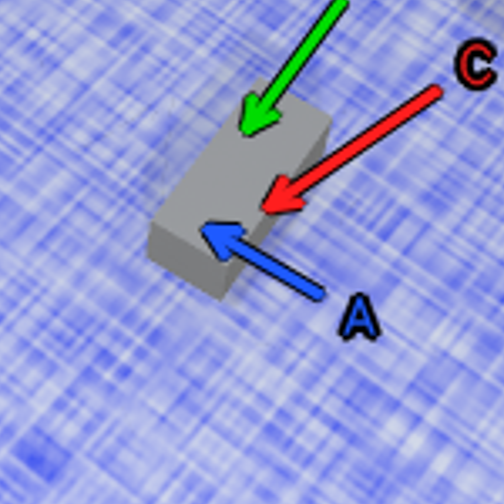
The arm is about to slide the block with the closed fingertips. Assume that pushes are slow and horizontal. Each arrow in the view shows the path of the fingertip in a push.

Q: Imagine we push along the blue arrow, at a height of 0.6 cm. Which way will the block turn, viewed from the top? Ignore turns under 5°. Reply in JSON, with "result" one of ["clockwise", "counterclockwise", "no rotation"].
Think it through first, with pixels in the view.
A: The push goes from (318, 294) to (208, 229).
In the view, it goes mostly left.
The center of mass is at (240, 186). Projected to the push's height, it's at (239, 192).
The push's line passes below the center of mass.
Pushing left, below the center of mass, turns it clockwise.
Answer: {"result": "clockwise"}
